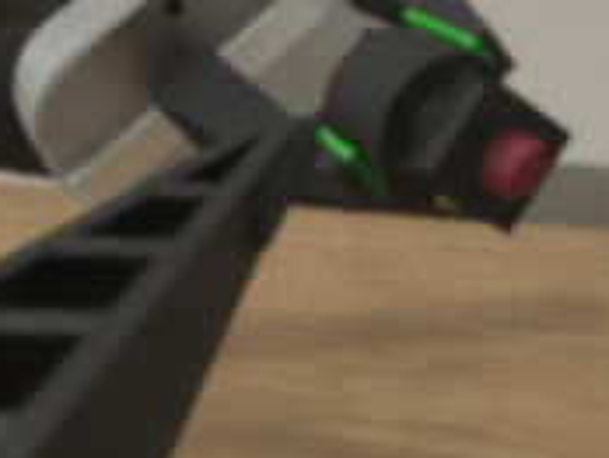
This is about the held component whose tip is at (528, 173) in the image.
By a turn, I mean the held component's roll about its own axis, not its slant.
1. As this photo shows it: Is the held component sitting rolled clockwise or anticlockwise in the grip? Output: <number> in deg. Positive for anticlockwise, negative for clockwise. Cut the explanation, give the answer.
+16
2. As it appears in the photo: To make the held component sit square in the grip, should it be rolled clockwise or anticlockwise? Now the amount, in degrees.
clockwise, 16°
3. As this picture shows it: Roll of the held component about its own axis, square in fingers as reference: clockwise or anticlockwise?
anticlockwise
